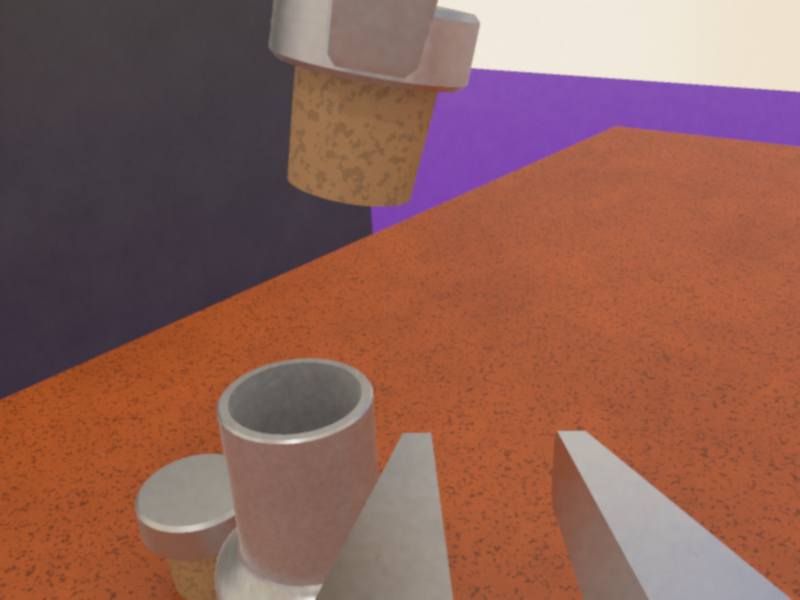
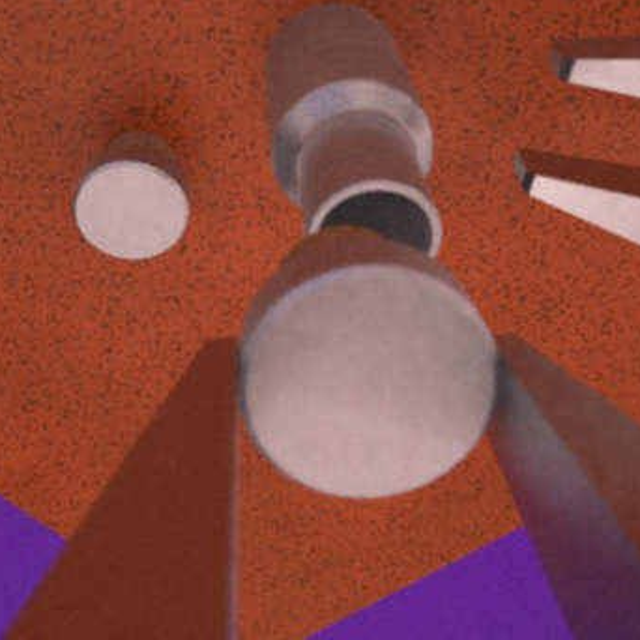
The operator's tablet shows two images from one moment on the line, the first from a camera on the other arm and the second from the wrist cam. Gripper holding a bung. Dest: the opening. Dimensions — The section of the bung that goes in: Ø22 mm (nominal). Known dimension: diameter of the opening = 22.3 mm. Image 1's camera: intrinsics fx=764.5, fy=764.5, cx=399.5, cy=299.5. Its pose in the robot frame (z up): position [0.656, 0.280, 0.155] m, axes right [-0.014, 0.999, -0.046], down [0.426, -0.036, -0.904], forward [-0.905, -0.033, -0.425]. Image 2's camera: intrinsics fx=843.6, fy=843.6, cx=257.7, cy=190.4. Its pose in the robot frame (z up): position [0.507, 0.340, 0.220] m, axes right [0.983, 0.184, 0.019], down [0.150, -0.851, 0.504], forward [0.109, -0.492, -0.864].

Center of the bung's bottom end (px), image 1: (349,186)
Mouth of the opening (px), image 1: (295,395)
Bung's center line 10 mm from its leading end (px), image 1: (359,125)
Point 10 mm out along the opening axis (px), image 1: (288,343)
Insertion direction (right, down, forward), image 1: [0.05, 0.90, 0.42]
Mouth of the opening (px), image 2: (374,240)
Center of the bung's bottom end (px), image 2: (342,289)
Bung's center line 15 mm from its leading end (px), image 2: (354,335)
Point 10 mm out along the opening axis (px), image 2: (381,271)
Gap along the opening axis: 32 mm
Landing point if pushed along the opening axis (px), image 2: (324,183)
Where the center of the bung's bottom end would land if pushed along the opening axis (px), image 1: (363,357)
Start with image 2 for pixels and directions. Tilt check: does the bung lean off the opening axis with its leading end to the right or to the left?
Left
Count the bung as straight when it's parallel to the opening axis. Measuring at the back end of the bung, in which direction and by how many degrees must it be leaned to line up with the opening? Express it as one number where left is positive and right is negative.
+3°
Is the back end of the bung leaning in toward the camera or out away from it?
toward
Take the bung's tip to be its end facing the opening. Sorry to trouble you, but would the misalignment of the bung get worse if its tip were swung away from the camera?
Yes
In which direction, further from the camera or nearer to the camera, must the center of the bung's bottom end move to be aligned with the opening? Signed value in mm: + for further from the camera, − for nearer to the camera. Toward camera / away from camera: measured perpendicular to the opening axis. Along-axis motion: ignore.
15
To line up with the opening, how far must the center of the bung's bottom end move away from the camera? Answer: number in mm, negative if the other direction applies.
15
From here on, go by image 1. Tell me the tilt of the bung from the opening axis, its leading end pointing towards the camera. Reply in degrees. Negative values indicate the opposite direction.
1
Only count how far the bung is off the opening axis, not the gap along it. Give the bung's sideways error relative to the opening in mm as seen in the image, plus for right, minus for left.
+12 mm
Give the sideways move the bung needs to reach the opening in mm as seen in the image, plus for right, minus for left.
-12 mm
